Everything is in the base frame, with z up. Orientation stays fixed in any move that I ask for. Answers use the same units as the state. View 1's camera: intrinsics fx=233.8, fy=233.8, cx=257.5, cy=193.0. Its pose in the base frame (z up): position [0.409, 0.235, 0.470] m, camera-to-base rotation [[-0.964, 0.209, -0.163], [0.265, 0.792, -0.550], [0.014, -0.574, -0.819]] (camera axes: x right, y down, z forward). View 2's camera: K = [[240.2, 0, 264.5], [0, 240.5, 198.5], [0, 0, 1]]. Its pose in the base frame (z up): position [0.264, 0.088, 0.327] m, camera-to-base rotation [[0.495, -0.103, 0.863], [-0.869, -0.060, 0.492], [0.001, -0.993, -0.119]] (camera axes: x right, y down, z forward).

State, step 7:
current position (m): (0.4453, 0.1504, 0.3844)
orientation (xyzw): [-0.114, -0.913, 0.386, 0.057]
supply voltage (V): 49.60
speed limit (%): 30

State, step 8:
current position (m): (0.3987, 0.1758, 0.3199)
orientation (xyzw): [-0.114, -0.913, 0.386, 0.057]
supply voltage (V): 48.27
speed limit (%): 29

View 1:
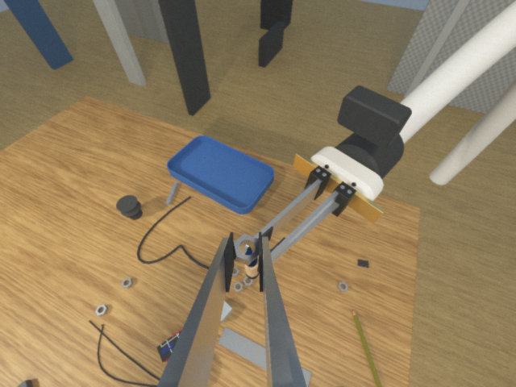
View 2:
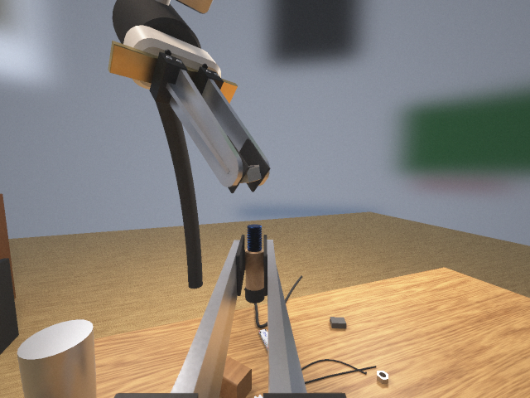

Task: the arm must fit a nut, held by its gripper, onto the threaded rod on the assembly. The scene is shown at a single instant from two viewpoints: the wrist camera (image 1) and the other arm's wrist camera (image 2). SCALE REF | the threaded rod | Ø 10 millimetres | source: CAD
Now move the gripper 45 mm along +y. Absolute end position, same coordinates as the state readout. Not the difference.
(0.3987, 0.2208, 0.3199)

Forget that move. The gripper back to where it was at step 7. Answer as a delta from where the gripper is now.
(0.0466, -0.0254, 0.0645)
